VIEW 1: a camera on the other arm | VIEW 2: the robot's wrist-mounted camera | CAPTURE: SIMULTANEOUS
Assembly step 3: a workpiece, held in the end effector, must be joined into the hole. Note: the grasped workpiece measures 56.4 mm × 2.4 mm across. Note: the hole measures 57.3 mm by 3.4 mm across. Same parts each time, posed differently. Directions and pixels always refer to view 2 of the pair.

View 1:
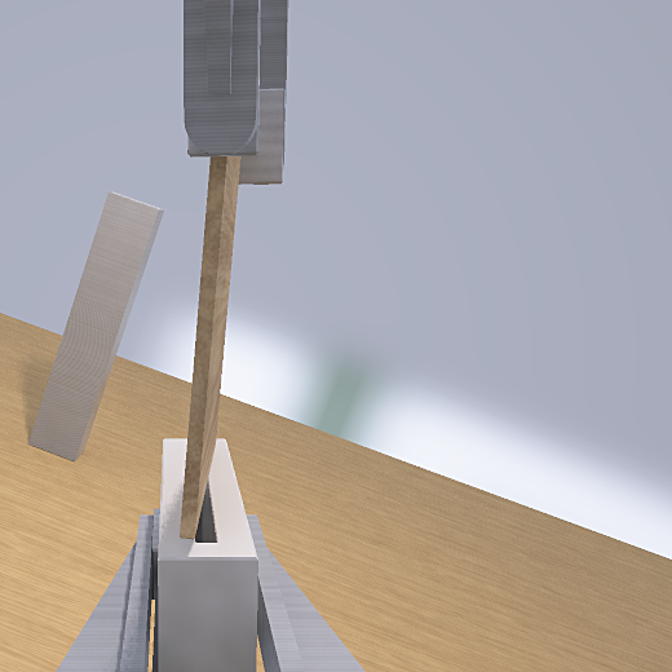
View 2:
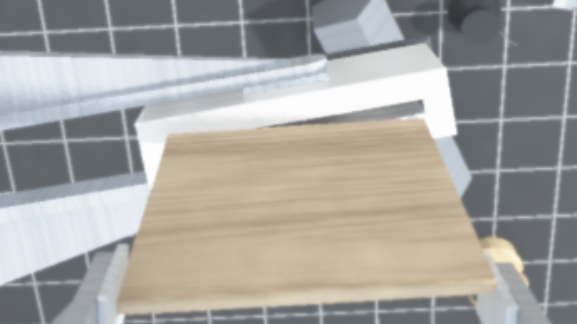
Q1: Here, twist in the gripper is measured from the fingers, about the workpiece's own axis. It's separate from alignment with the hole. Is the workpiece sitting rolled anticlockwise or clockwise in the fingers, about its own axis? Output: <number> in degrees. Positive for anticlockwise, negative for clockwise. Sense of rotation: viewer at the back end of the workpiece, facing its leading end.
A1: 5

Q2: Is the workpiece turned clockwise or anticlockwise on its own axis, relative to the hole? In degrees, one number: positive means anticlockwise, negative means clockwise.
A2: -7

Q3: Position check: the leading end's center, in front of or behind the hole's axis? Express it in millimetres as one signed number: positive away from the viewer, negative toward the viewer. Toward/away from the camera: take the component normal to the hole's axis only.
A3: 0.2

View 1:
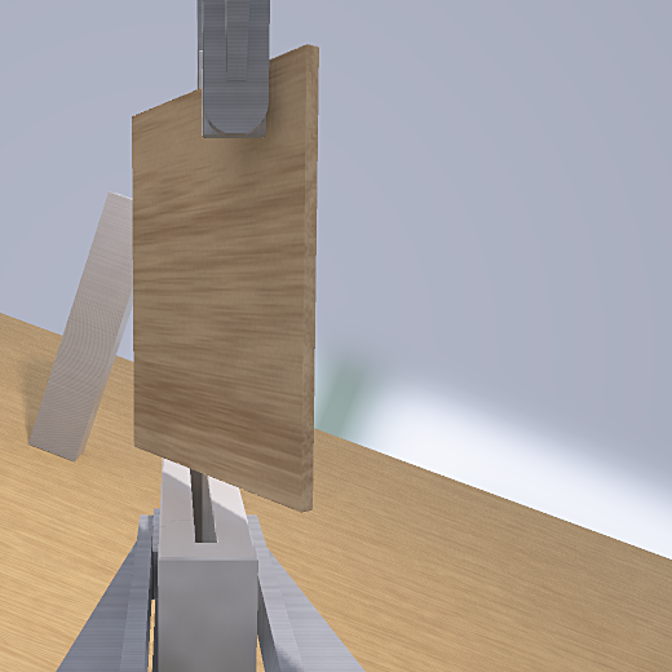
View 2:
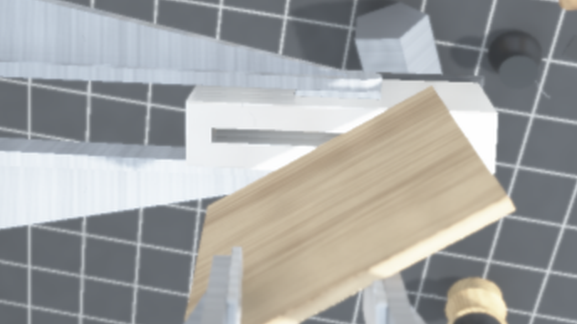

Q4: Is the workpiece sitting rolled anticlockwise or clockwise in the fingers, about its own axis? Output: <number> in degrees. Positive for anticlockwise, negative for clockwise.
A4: 31

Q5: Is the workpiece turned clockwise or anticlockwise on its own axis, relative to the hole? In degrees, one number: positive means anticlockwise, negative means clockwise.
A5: 31

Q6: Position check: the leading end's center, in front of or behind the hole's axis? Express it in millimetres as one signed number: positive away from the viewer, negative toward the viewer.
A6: 1.5

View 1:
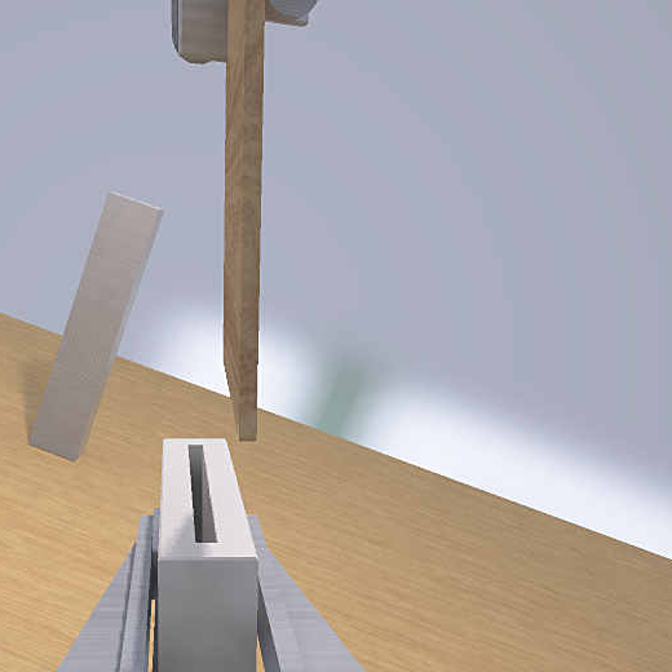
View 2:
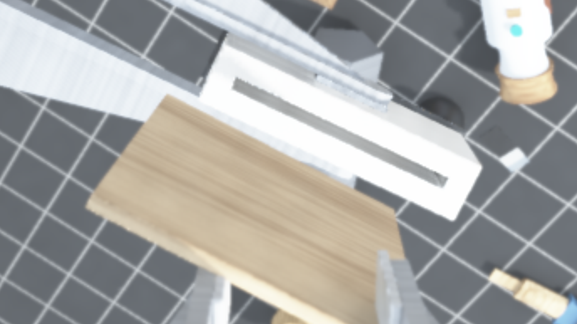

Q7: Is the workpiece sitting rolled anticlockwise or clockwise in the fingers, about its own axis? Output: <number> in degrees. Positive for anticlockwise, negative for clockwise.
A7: -26

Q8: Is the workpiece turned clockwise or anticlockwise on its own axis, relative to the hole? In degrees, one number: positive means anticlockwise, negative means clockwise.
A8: -2

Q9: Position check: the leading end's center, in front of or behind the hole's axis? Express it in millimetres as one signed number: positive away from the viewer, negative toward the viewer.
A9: -1.8
